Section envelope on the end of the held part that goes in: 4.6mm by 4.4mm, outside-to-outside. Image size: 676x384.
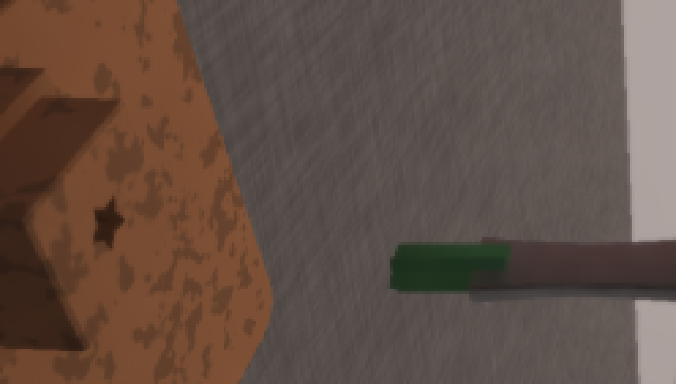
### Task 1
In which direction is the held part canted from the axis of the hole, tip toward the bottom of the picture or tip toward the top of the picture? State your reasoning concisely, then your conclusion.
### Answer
Tip at (395, 269)
20 mm back along its center line: (609, 269)
If it were straight, that would be at (607, 279)
The difference has a component of 9.9 px toward the top of the picture
At about 10.93 px/mm, that's 9.9 / 10.93 = 0.9 mm
Its rear end leans asin(0.9 / 20) = 3° that way, so its tip points toward the bottom of the picture
Answer: Down
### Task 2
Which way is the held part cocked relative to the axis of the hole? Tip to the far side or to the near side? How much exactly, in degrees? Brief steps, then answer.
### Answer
Tip at (395, 269)
20 mm back along its center line: (609, 269)
If it were straight, that would be at (607, 279)
The difference has a component of 1.6 px to the far side
At about 1.84 px/mm, that's 1.6 / 1.84 = 0.9 mm
Its rear end leans asin(0.9 / 20) = 3° that way, so its tip points to the near side
Answer: Near side, 3 degrees
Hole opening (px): (107, 223)
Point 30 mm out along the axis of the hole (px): (409, 237)
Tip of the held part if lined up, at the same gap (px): (409, 237)
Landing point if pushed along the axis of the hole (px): (84, 255)
